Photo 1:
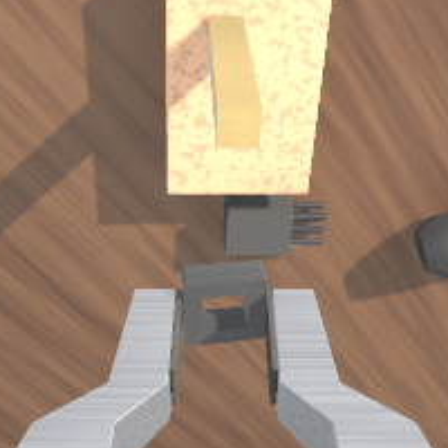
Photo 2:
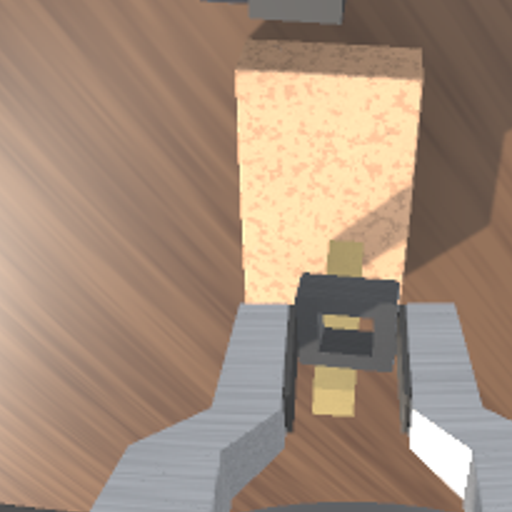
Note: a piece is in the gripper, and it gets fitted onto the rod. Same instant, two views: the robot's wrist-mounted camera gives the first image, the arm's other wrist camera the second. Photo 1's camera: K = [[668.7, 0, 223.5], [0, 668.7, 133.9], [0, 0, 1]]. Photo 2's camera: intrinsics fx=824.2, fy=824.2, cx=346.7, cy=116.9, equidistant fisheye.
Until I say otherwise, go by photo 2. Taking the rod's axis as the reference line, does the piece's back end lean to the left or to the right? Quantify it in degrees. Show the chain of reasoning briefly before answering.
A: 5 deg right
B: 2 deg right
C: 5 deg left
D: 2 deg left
Leading end at (350,310)
10 mm back along its center line: (342,353)
If it were straight, that would be at (347,354)
The difference has a component of 5.0 px to the left
At about 6.3 px/mm, that's 5.0 / 6.3 = 0.8 mm
Its back end leans asin(0.8 / 10) = 5° that way, so its leading end points to the right
Answer: C
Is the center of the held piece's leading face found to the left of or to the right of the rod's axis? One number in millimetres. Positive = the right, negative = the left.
+1.7
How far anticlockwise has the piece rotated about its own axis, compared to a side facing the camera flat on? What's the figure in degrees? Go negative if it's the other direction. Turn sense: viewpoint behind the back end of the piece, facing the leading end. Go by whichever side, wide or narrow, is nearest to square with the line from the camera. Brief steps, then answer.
Across its leading end, its midline runs from (302,306) to (398,315)
Square to the camera, that would run from (302,301) to (397,319)
So it's rolled about 7° anticlockwise
Answer: +7
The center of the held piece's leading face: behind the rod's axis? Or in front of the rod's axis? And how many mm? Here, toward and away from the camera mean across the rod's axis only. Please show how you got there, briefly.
Photo 2: leading end at (350,310), rod at (333,402)
Photo 1: leading end at (221,292), rod at (238,129)
Let g be the gap along the axis, d the offset away from photo 2's camera, and s the offset to the right in photo 2
s ≈ 1.7 mm
In photo 2 it looks -15.7 mm out along the axis: 0.78 g + 0.63 d = -15.7
In photo 1 it looks 32.2 mm out along the axis: 0.51 g - 0.84 d - 0.16 s = 32.2
Solving: g = 7.4 mm, d = -34.1 mm
Answer: In front, 34.1 mm
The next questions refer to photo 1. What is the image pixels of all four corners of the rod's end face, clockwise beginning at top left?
(217,109), (262,109), (259,148), (215,148)
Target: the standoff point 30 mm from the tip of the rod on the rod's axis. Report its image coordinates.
(253,232)
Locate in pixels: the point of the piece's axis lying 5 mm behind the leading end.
(224,310)
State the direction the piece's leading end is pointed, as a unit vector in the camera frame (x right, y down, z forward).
[-0.13, -0.51, 0.85]
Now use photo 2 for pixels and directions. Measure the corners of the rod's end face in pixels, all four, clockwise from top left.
(313,388), (354,391), (353,416), (312,413)
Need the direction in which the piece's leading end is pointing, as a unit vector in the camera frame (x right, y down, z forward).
[0.13, -0.51, 0.85]
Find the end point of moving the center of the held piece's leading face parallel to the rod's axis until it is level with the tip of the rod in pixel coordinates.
(352,281)
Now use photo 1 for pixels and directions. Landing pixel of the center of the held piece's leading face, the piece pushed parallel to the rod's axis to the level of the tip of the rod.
(219,267)
